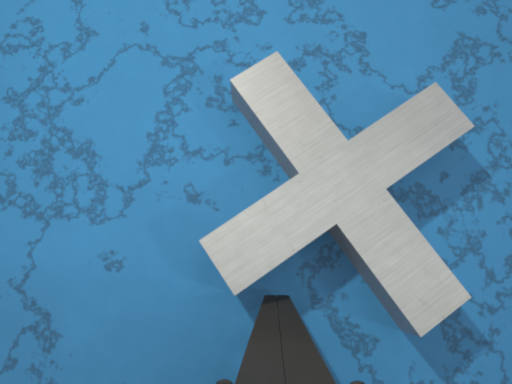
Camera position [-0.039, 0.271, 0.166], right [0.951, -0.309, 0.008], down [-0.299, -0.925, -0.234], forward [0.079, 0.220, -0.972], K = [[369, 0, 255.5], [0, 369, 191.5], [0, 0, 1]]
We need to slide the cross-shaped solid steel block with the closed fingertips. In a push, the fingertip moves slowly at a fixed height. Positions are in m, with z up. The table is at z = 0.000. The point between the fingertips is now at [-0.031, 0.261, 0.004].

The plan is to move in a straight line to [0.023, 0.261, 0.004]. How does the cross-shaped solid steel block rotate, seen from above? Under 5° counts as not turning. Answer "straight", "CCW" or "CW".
CCW

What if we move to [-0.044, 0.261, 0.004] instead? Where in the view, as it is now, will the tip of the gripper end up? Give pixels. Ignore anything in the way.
[248, 307]
